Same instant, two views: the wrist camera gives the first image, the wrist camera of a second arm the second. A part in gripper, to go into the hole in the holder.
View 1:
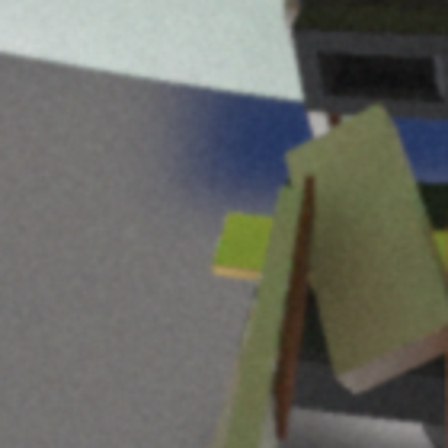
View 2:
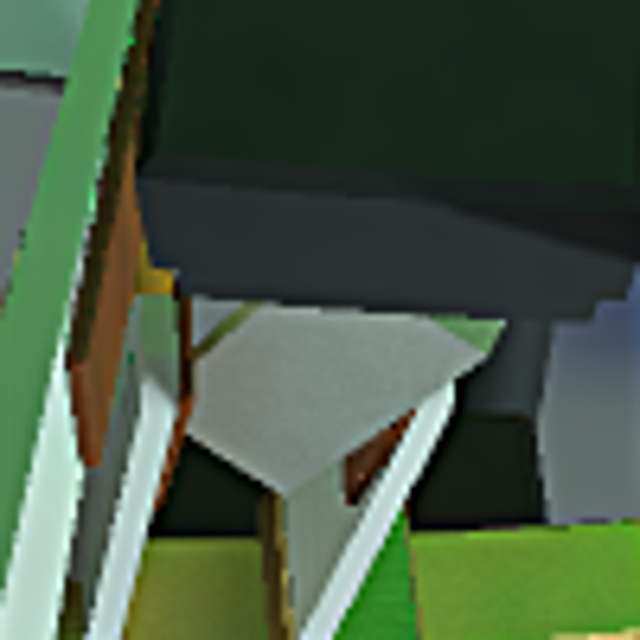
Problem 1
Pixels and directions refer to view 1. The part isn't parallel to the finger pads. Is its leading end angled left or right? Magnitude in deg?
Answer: Left, 15°
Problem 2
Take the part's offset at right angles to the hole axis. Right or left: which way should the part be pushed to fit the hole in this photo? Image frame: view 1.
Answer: It should be pushed to the right.
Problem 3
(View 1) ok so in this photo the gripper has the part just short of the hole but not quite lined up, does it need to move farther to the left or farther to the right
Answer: farther to the right
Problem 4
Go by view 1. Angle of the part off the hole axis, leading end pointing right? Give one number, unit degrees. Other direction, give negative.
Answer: -24
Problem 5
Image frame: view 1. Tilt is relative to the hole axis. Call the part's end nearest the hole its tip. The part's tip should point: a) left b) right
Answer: b
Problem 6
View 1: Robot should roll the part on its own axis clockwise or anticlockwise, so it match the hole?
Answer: clockwise
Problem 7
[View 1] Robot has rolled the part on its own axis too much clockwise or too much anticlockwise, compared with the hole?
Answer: anticlockwise
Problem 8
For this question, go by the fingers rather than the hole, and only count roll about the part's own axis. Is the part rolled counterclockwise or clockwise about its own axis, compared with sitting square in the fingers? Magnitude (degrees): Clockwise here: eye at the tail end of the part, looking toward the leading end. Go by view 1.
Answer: Counterclockwise, 31°
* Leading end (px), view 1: (339, 138)
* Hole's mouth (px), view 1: (381, 76)
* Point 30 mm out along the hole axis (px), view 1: (337, 194)
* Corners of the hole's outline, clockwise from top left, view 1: (325, 57), (433, 61), (436, 95), (330, 90)
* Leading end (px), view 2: (417, 282)
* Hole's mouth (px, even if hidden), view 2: (393, 206)
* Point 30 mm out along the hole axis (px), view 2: (384, 338)
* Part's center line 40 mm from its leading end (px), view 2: (237, 424)
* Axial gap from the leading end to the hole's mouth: 18.6 mm
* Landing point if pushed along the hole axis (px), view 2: (426, 193)
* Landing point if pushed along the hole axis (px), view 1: (366, 70)
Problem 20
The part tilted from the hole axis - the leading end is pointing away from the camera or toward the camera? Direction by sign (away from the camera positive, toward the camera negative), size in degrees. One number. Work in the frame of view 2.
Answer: 5
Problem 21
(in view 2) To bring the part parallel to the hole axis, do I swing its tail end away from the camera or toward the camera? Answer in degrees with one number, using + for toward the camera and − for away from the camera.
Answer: -5
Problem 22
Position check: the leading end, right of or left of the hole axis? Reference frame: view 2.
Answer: Right
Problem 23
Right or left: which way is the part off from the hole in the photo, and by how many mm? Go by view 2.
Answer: Right, 2.4 mm
